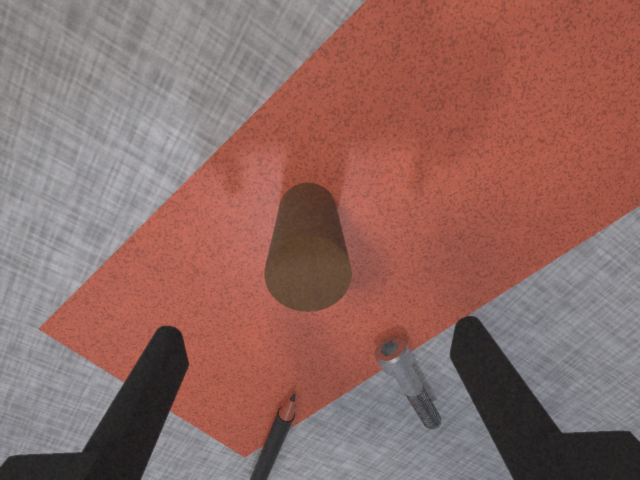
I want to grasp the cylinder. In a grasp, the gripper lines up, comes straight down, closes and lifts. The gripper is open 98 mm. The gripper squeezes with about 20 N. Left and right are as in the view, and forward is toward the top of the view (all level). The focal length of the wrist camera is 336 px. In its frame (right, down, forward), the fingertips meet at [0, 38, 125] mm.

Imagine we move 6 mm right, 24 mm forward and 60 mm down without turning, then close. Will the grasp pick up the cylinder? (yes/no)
yes

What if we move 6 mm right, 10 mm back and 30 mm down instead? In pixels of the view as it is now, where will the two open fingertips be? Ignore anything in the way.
[224, 317] and [434, 310]

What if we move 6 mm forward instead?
[184, 333] and [452, 324]

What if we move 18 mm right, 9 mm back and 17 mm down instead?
[246, 333] and [471, 326]

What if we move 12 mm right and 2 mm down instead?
[222, 340] and [479, 332]

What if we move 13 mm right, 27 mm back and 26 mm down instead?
[242, 350] and [446, 343]

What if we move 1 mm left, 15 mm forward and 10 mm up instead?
[166, 332] and [466, 323]

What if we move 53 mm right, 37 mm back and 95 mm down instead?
[321, 286] and [464, 282]
